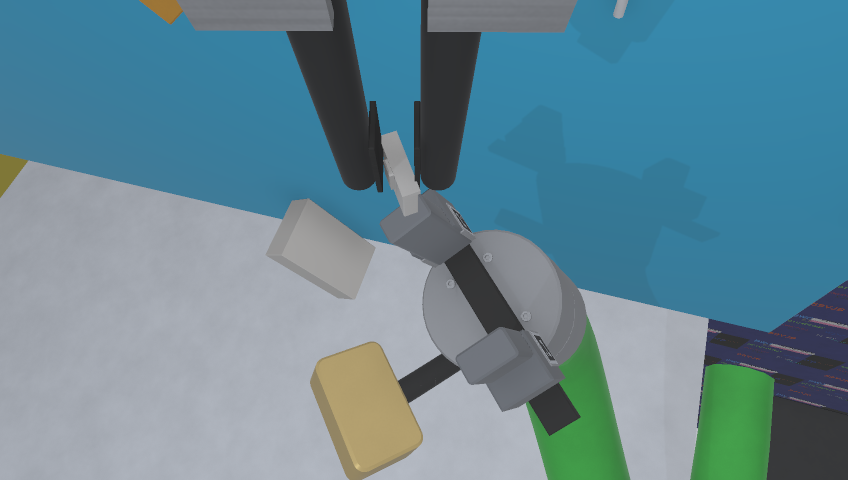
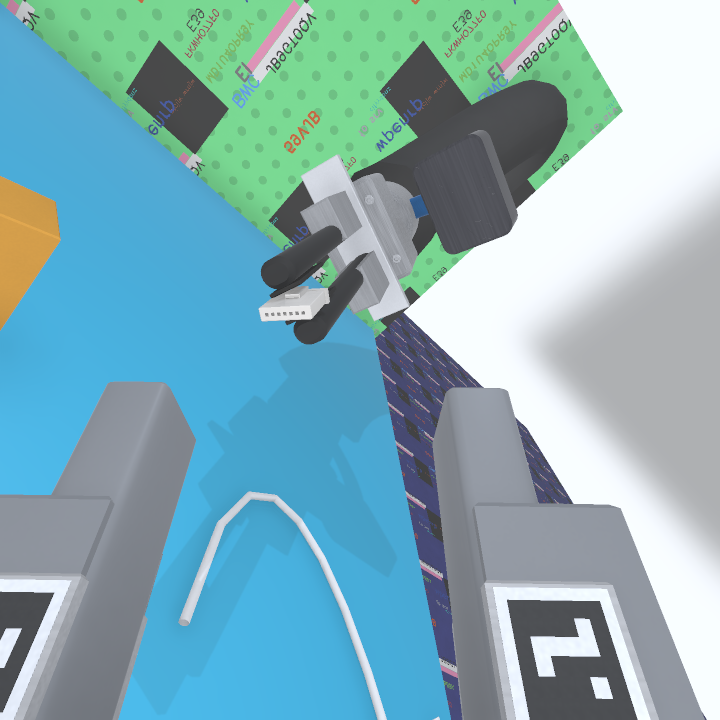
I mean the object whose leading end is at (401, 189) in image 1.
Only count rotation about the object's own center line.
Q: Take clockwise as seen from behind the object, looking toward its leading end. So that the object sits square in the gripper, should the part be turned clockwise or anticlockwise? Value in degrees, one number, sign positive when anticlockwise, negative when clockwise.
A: -21
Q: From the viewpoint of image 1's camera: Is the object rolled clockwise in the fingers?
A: no
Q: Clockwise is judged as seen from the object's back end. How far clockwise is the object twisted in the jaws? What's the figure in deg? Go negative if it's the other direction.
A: -21
